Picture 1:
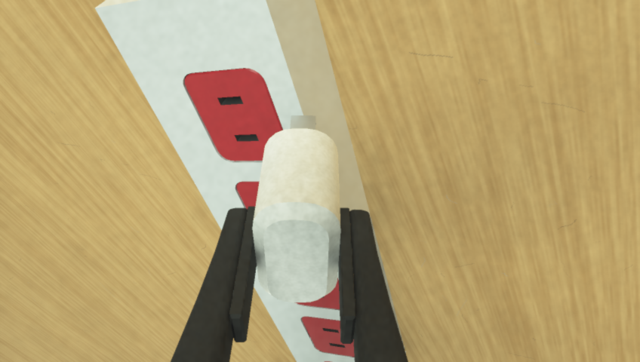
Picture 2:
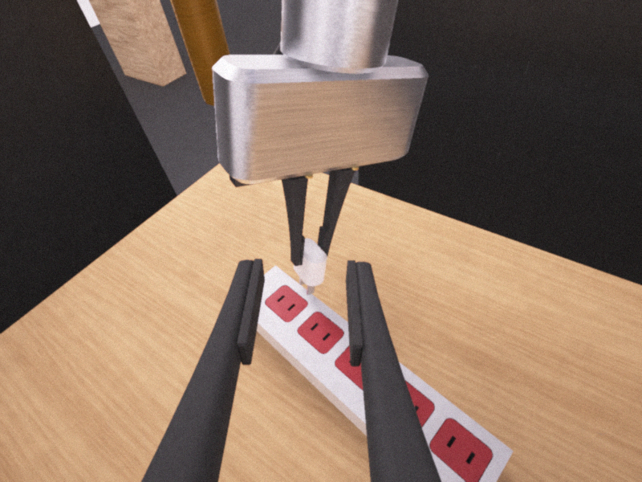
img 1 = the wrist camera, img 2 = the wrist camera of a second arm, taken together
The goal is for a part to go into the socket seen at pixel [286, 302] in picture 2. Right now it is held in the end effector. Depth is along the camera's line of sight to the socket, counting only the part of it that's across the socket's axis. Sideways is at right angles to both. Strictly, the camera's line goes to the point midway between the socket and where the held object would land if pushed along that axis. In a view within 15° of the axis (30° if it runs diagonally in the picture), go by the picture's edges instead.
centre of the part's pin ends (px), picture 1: (303, 137)
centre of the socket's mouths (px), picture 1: (238, 119)
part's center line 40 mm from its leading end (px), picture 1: (297, 253)
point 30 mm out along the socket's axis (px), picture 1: (188, 194)
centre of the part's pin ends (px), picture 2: (306, 288)
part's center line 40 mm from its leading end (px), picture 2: (310, 251)
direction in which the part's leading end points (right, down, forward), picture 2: [-0.11, 0.79, 0.60]
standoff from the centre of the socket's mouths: 2.7 mm
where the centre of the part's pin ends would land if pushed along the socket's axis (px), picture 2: (306, 290)
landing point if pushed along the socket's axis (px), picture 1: (306, 130)
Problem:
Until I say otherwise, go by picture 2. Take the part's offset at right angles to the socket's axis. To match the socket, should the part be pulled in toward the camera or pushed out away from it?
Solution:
Pulled in
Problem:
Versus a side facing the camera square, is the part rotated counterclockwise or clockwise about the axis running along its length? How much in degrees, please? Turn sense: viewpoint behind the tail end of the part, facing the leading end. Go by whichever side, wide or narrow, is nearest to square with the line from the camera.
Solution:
counterclockwise, 34°
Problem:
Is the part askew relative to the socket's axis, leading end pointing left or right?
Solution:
left
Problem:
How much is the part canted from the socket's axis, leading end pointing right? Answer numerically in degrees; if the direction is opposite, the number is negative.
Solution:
-14
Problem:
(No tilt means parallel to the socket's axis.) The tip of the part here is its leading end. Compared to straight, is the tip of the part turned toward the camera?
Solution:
Yes
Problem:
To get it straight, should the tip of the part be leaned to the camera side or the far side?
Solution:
Lean it 8° to the far side.
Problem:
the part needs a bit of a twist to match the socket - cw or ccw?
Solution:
ccw
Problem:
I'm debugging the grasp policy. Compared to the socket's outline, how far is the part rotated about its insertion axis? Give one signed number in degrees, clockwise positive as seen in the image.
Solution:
15°
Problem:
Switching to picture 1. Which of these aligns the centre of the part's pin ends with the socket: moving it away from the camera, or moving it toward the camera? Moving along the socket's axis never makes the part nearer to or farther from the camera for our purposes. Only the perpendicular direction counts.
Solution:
away
